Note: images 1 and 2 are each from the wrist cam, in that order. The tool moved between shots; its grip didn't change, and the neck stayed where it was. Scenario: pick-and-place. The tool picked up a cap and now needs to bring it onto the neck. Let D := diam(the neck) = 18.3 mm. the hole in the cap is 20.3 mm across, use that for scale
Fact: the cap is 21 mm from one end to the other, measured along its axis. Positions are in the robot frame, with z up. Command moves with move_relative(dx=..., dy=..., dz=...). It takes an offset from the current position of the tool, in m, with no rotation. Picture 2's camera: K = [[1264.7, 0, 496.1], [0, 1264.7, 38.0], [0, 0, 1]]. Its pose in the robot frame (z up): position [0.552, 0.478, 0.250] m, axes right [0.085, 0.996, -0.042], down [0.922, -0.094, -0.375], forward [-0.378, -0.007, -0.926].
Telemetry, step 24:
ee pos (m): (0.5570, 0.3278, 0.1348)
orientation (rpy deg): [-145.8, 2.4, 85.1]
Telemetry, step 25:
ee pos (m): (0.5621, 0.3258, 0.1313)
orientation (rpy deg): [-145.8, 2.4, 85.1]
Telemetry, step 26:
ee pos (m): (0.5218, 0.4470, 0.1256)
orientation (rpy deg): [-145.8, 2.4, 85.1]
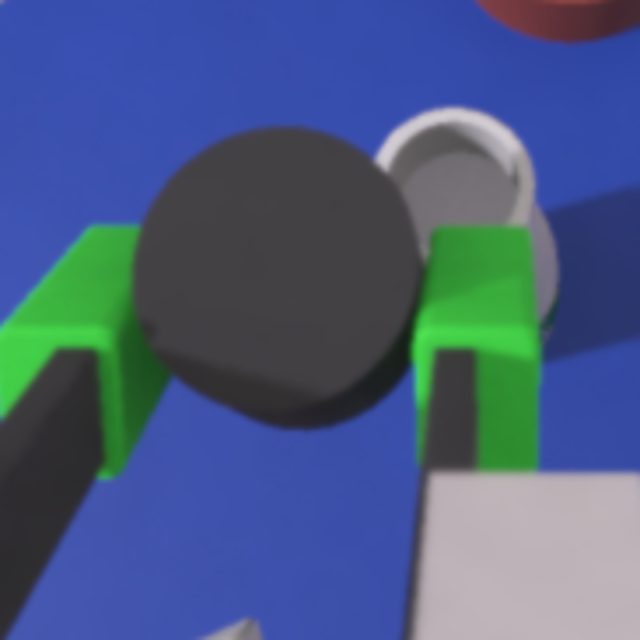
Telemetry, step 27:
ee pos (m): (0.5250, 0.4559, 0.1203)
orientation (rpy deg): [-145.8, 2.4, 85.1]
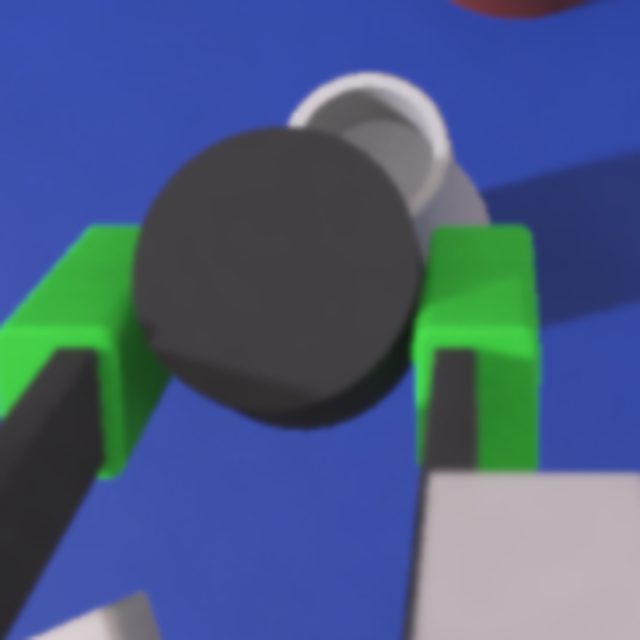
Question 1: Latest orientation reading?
[-145.8, 2.4, 85.1]
